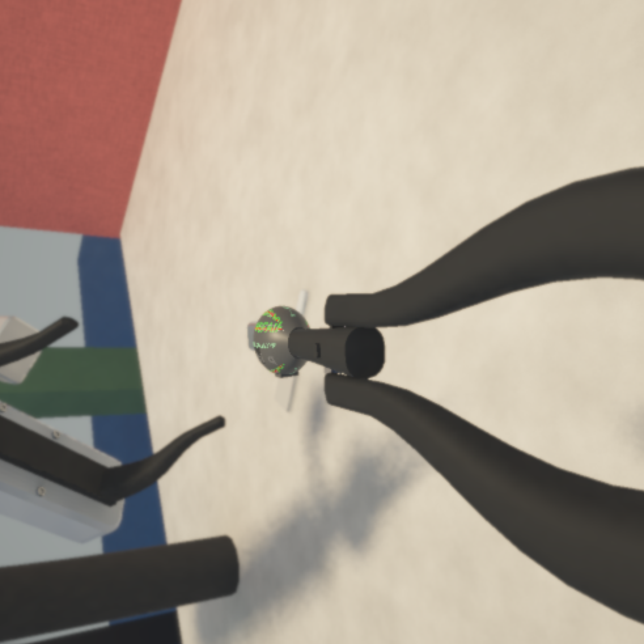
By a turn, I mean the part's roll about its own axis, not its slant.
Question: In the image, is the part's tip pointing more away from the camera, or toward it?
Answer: away
